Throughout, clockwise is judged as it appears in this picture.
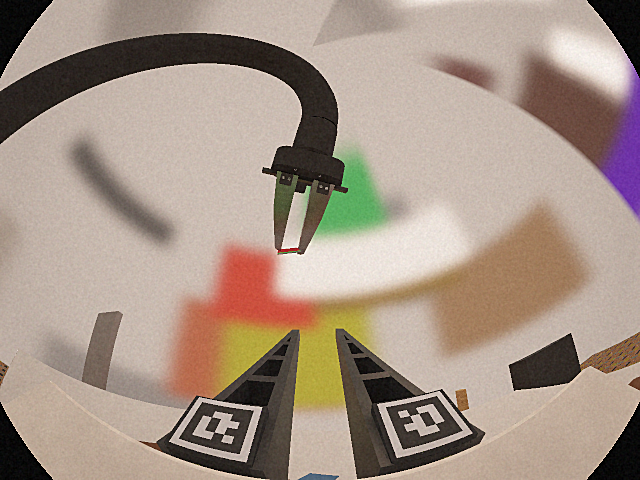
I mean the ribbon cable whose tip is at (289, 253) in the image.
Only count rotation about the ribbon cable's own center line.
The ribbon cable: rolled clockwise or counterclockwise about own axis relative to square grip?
Counterclockwise
